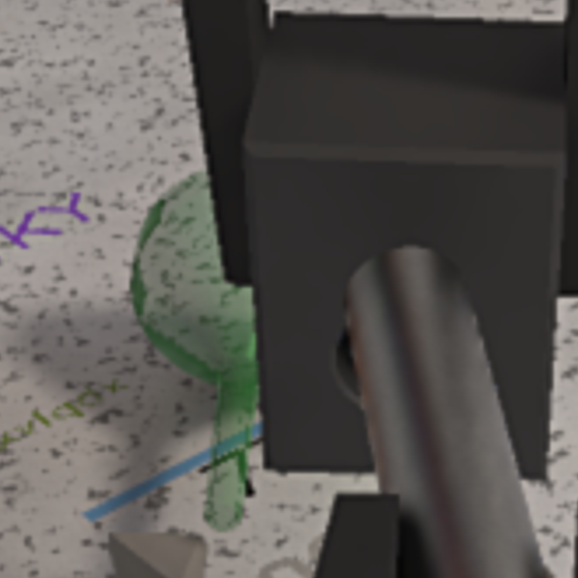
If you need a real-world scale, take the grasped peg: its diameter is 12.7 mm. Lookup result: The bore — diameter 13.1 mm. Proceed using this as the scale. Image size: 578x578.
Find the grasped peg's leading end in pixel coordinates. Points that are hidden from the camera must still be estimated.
[405, 296]
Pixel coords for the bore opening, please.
[394, 363]
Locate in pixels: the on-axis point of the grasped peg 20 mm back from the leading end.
[434, 420]
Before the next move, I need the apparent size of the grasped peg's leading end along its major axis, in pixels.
113
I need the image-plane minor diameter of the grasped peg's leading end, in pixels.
92
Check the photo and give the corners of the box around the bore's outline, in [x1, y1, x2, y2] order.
[335, 313, 453, 411]
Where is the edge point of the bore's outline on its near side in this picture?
[399, 313]
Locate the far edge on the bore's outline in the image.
[390, 411]
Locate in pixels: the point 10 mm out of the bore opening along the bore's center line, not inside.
[389, 416]
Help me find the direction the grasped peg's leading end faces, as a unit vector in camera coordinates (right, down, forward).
[-0.18, -0.68, 0.71]
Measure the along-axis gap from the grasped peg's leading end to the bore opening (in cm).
1.0
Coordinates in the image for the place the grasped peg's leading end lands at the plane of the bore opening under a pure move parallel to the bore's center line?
[410, 246]
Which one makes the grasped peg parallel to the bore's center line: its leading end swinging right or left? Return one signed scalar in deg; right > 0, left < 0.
11
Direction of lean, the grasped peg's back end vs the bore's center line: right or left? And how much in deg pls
11° right
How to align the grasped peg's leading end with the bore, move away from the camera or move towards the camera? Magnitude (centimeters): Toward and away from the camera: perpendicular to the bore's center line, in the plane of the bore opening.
1.5 cm away
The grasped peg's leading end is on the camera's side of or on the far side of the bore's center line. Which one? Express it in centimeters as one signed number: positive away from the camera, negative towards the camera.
-1.5
